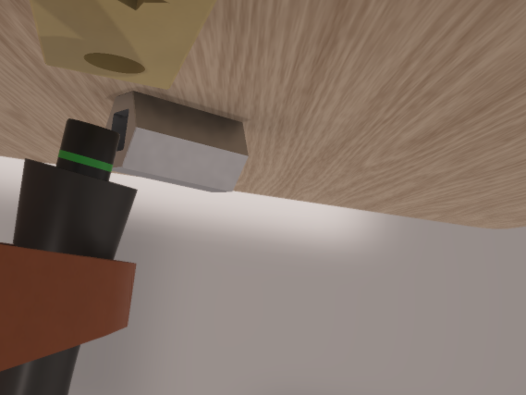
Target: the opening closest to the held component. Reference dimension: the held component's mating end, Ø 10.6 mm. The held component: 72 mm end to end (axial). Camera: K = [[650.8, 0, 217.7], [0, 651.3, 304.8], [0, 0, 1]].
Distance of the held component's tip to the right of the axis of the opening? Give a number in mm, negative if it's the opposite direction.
-2

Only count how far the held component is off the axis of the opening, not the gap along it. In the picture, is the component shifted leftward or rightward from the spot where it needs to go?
It's shifted leftward.

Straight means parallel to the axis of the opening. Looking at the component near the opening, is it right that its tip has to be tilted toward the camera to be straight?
No

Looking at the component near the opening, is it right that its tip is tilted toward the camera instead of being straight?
Yes

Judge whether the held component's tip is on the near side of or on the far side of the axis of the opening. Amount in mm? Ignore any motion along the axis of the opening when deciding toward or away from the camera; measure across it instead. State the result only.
0 mm

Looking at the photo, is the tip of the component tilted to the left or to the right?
To the right.

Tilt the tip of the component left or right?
Left

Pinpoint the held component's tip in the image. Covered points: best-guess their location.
(94, 126)

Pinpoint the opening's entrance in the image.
(114, 63)

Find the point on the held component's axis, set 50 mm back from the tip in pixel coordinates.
(35, 366)

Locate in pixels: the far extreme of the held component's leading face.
(94, 128)

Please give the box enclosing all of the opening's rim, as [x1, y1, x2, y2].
[83, 52, 145, 73]

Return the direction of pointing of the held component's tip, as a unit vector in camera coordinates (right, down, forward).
[0.27, -0.95, -0.15]

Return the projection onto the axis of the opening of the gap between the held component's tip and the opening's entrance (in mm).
13 mm

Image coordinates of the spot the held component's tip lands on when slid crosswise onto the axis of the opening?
(105, 128)

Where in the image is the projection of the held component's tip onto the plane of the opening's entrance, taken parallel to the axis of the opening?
(102, 60)

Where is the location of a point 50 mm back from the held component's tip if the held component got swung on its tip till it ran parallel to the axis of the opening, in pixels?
(60, 376)
